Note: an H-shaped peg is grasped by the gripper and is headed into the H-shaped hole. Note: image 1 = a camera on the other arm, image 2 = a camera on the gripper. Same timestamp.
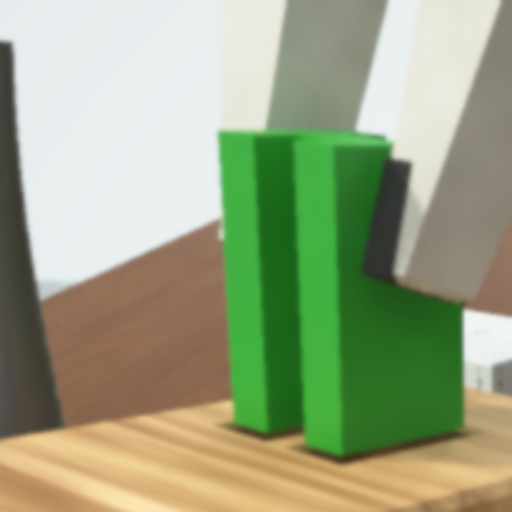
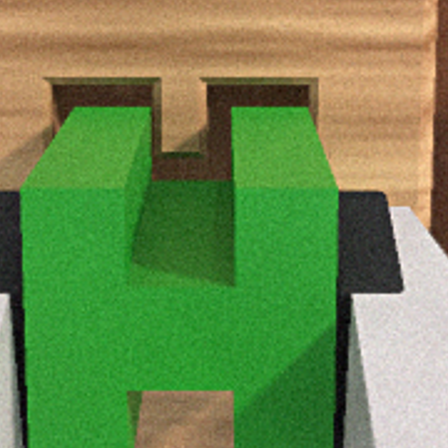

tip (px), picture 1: (350, 425)
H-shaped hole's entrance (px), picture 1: (351, 428)
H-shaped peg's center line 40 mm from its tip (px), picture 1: (344, 188)
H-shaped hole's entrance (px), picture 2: (180, 212)
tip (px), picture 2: (191, 219)
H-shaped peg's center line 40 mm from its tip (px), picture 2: (182, 314)
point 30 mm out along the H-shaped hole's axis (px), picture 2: (172, 277)
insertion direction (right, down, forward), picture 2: [0.00, -0.23, 0.97]
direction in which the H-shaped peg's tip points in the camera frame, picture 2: [0.00, -0.23, 0.97]
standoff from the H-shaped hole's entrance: 0 mm
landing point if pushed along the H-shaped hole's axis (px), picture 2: (191, 219)
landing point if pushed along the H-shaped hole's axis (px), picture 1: (350, 426)
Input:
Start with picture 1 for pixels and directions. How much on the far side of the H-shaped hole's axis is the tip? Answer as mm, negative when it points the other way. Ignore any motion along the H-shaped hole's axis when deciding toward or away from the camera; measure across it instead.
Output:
2
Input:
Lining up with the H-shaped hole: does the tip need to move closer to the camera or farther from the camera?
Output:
closer
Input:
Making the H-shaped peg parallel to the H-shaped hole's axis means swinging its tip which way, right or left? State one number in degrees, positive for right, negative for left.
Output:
0
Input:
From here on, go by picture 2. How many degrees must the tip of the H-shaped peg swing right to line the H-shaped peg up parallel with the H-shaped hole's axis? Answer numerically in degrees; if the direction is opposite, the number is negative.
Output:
0
